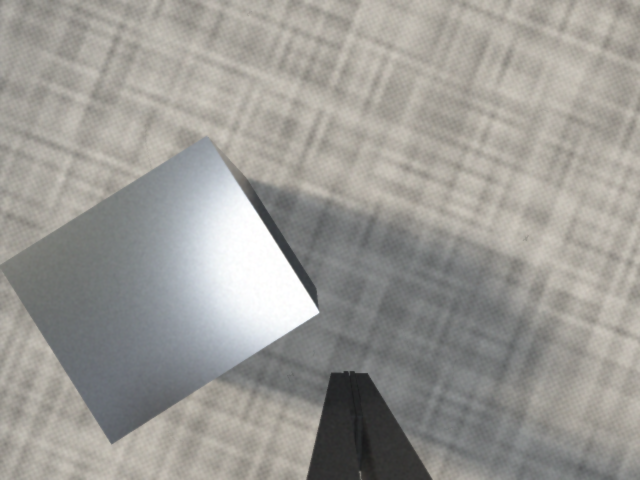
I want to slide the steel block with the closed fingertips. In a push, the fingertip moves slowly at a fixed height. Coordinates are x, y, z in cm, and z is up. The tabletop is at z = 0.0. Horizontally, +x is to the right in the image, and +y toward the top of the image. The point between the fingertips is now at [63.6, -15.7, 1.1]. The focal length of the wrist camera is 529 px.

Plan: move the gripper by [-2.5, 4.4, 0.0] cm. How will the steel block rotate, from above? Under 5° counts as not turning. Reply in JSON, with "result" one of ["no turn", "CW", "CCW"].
{"result": "CCW"}

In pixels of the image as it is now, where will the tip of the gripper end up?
[251, 225]

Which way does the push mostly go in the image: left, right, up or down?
up

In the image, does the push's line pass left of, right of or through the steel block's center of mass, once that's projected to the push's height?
Right of it

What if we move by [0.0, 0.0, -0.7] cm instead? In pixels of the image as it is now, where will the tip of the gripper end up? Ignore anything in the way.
[346, 387]

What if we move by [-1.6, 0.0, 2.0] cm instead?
[281, 419]

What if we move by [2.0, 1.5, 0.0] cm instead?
[423, 336]

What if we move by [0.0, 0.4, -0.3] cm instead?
[347, 377]

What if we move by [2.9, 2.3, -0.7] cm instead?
[453, 301]
